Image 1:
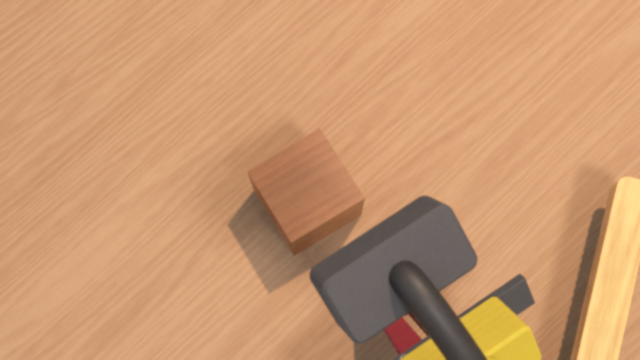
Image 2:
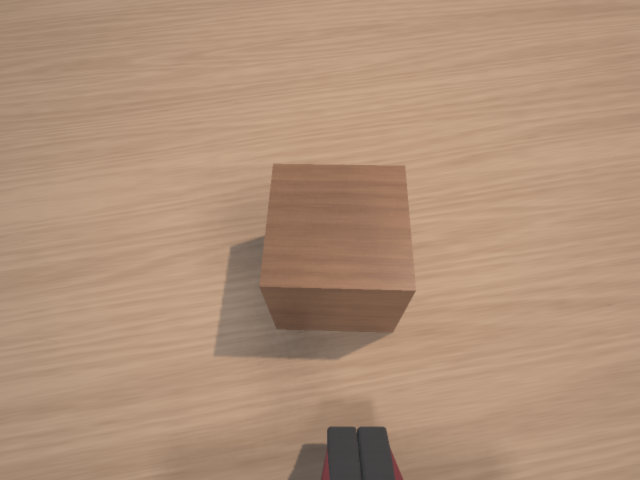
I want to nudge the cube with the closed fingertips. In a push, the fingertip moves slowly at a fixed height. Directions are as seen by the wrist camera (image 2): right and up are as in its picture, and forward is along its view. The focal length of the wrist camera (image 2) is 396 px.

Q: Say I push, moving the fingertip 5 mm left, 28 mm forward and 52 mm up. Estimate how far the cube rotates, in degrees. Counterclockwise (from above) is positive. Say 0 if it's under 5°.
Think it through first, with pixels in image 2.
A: The push goes from (356, 439) to (336, 276).
In image 2, it goes mostly up.
The center of mass is at (336, 253). Projected to the push's height, it's at (336, 262).
The push's line passes through the center of mass.
Pushing up, through the center of mass, slides it with almost no turn.
Answer: 0

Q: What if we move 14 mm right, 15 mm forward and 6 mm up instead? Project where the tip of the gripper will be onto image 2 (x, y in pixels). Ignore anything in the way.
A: (391, 402)

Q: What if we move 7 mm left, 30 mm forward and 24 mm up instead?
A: (333, 343)
